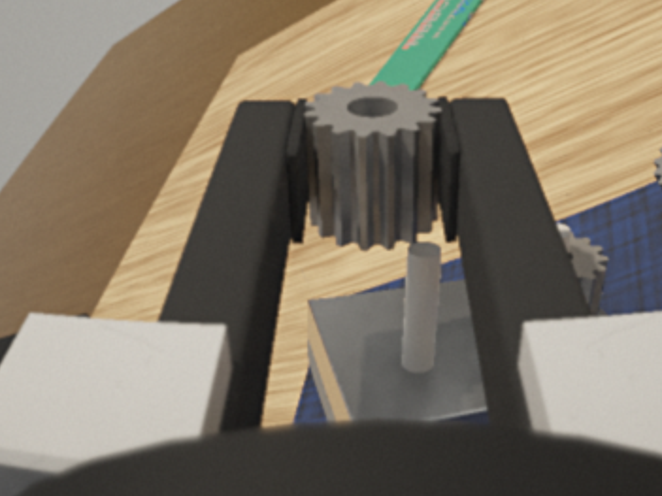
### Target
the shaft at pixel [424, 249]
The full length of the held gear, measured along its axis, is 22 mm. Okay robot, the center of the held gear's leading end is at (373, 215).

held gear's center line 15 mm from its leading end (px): (373, 144)
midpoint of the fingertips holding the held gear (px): (372, 140)
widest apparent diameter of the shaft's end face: 34 px
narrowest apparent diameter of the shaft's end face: 17 px
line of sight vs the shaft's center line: 61°
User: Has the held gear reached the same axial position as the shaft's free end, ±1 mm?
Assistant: no
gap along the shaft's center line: 8.8 mm
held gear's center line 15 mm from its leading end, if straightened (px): (375, 142)
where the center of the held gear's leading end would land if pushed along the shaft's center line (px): (372, 256)
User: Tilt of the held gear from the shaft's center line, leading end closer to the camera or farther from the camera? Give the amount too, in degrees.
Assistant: 5° farther
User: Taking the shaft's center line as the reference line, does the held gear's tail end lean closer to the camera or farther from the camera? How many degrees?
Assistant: 5° closer
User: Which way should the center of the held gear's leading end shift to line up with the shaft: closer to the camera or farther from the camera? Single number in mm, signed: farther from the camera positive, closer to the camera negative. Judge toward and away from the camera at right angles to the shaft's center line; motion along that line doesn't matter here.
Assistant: 3.4
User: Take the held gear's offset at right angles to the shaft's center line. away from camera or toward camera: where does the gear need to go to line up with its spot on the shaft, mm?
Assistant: away from camera, 3.4 mm
